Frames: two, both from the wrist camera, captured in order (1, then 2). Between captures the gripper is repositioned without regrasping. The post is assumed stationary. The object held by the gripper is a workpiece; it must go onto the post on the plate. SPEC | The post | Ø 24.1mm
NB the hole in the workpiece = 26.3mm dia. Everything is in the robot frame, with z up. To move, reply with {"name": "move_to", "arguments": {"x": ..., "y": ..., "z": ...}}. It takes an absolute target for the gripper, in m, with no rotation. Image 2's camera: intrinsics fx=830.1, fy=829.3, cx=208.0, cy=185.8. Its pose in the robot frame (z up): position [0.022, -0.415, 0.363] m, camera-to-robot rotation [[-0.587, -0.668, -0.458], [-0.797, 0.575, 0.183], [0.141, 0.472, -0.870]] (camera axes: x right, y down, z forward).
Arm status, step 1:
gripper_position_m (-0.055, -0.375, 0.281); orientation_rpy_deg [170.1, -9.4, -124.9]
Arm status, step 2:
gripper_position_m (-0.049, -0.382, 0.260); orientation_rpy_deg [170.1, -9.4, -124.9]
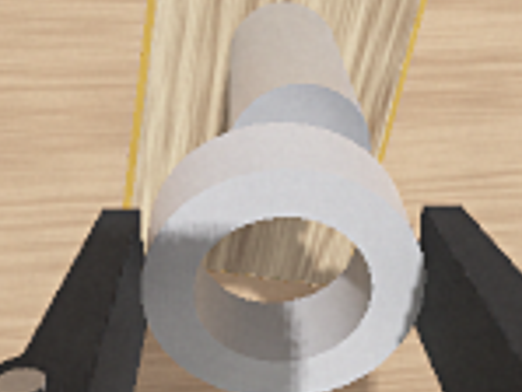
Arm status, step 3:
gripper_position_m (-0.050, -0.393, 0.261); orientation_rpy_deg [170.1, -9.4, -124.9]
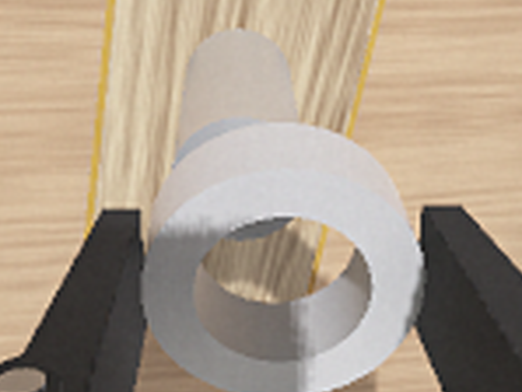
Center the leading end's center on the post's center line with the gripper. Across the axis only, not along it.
{"name": "move_to", "arguments": {"x": -0.044, "y": -0.391, "z": 0.260}}
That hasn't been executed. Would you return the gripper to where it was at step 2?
{"name": "move_to", "arguments": {"x": -0.049, "y": -0.382, "z": 0.260}}
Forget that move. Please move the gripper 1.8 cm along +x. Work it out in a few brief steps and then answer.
Now at (-0.050, -0.393, 0.261)
Move by (0.018, 0.000, 0.000)
x: -0.050 + 0.018 = -0.032
y: -0.393 + 0.000 = -0.393
z: 0.261 + 0.000 = 0.261
So: {"name": "move_to", "arguments": {"x": -0.032, "y": -0.393, "z": 0.261}}
